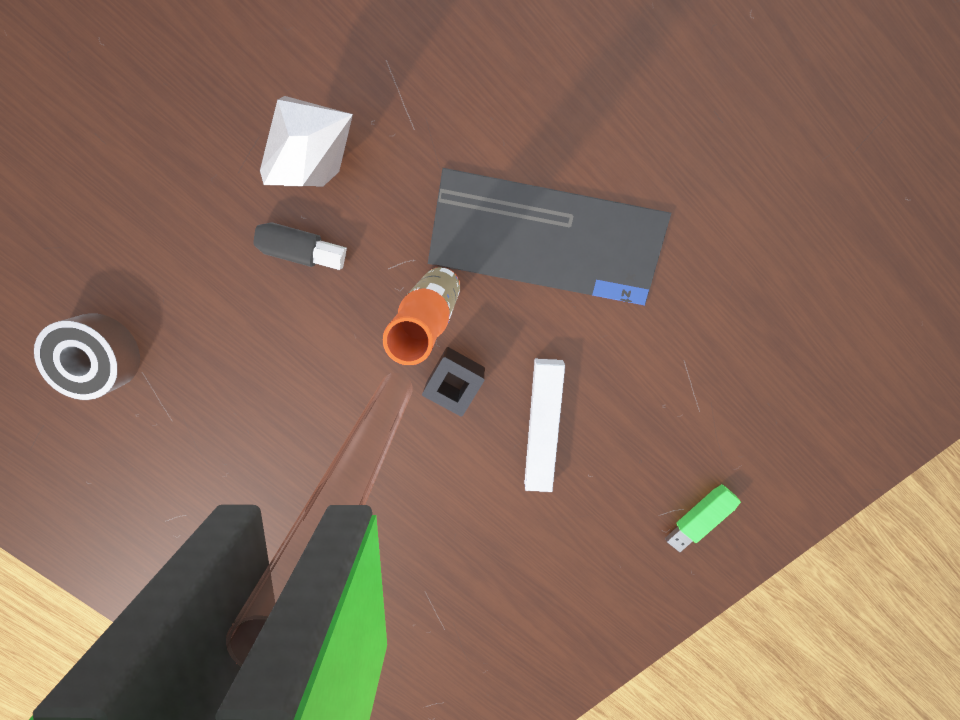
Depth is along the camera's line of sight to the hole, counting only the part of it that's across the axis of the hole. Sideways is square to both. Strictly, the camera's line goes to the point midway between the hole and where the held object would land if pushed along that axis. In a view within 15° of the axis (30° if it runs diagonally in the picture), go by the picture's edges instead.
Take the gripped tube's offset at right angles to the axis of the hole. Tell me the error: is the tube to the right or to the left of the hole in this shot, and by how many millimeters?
To the right, 4 millimeters
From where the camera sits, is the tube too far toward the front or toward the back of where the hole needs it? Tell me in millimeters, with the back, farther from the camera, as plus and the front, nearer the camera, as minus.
+4 mm
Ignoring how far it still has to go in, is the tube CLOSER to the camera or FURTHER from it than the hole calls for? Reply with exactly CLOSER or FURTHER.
FURTHER
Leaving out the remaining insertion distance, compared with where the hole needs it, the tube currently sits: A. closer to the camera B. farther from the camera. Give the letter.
B
